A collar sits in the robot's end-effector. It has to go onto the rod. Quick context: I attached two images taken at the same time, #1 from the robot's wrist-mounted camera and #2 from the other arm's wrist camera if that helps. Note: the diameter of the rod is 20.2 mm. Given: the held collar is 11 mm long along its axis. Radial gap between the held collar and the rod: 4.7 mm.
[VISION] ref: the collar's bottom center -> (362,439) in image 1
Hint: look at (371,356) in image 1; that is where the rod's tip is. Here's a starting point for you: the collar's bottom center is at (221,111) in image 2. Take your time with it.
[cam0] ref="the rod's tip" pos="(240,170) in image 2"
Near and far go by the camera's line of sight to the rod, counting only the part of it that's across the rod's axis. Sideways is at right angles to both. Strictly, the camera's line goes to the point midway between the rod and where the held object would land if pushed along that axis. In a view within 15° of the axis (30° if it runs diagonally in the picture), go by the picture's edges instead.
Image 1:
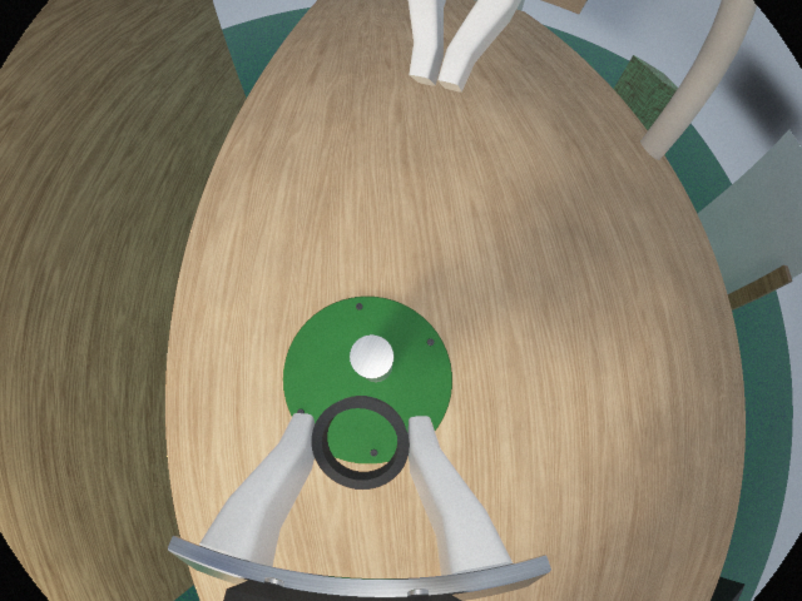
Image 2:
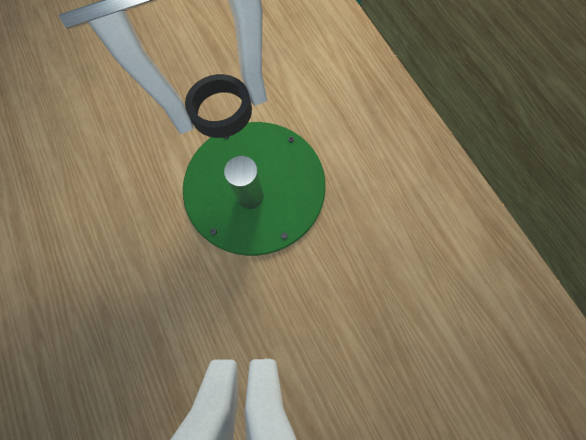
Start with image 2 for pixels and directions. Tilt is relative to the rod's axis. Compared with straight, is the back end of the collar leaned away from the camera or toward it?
Away from the camera
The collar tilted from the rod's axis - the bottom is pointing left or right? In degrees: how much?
Right, 1 degree
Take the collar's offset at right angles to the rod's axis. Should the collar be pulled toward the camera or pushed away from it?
pulled
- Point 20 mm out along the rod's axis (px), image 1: (368,349)
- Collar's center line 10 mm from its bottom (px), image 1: (359,444)
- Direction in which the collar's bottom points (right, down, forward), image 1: [-0.05, 0.26, 0.97]
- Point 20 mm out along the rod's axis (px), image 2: (235,155)
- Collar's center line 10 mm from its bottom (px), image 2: (217,101)
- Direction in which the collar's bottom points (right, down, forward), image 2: [0.04, 0.34, 0.94]
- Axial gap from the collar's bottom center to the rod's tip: 9.4 mm
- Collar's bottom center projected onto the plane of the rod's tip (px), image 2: (224,120)
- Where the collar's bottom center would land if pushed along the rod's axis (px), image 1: (364,436)
